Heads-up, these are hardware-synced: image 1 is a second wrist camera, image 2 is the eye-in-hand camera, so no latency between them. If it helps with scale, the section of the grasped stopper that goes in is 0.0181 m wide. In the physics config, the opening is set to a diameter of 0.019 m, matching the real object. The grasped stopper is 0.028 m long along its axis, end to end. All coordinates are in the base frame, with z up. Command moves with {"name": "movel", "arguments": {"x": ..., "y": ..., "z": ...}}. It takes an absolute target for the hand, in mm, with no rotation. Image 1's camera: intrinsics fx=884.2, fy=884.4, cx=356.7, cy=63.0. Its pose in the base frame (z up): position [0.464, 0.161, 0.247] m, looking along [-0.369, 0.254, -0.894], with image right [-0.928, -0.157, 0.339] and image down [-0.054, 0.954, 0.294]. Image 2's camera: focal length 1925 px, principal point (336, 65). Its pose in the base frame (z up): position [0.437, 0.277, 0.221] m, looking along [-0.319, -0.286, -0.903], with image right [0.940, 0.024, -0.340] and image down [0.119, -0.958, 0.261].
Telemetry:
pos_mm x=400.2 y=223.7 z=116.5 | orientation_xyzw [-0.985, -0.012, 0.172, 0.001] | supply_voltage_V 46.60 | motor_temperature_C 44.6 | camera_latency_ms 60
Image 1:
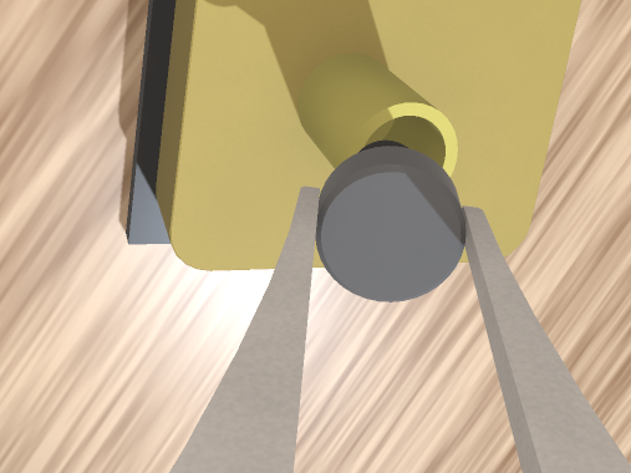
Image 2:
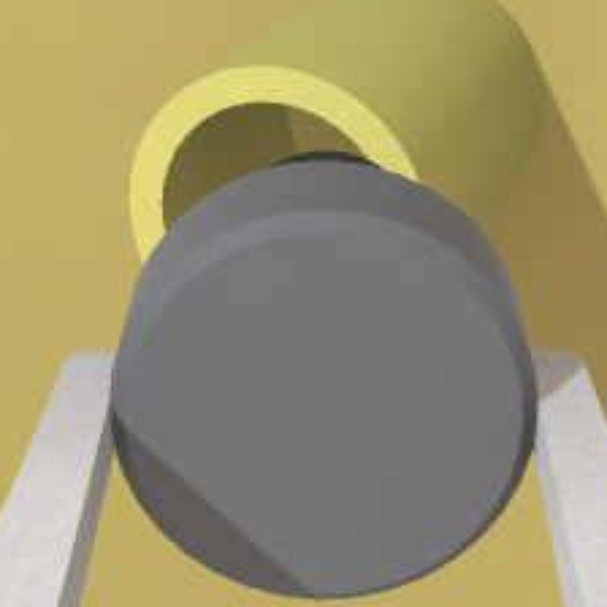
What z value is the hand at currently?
116.5 mm
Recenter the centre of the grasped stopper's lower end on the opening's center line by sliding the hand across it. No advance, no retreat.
{"name": "movel", "arguments": {"x": 394.4, "y": 222.6, "z": 116.5}}
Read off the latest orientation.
[-0.985, -0.012, 0.172, 0.001]
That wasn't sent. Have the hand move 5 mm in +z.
{"name": "movel", "arguments": {"x": 400.2, "y": 223.7, "z": 121.5}}
